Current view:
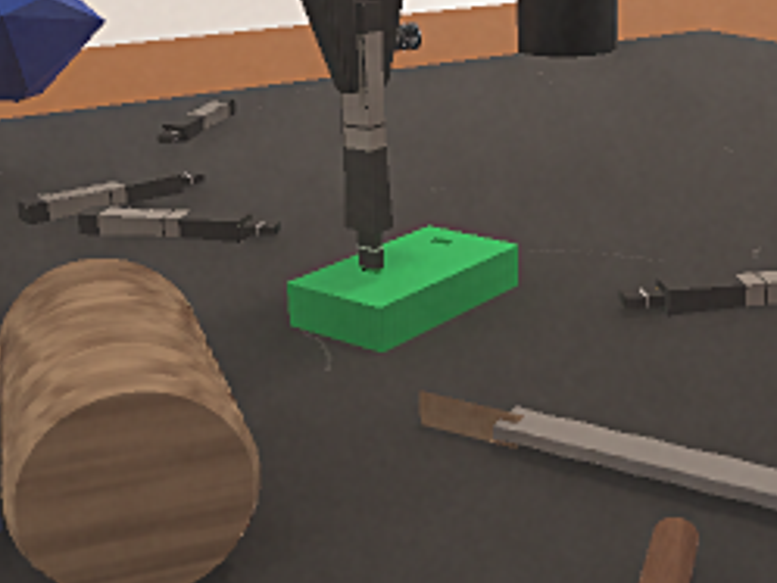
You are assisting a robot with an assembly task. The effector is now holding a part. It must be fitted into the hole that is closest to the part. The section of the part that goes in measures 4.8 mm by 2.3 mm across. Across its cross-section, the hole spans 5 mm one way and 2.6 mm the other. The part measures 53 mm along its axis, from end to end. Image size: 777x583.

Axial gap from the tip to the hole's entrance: 1.5 mm
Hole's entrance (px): (372, 270)
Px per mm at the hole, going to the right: 4.8
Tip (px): (371, 267)
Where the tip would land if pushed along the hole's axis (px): (371, 273)
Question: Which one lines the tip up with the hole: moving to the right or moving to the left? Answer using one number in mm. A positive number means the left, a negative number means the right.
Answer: -0.1
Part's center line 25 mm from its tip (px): (364, 148)
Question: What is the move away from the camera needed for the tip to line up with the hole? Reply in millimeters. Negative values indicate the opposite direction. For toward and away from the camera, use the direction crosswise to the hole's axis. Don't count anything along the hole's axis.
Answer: 2.1
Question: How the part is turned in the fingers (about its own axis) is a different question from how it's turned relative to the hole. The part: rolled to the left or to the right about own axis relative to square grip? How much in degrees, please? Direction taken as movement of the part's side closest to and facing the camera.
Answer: Can't tell exactly from this view: somewhere between 51 degrees left and 12 degrees right. I'd look again from closer, or from another side.
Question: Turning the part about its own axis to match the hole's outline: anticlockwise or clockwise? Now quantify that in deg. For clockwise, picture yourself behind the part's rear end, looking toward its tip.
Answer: Can't tell exactly from this view: somewhere between 31 degrees clockwise and 31 degrees anticlockwise. I'd look again from closer, or from another side.
